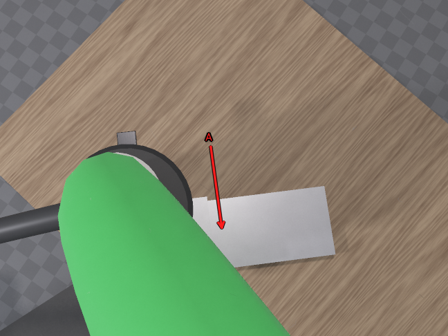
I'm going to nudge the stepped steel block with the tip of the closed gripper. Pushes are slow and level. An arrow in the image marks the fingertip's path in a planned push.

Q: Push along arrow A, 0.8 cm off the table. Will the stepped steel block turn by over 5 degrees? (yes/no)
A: no
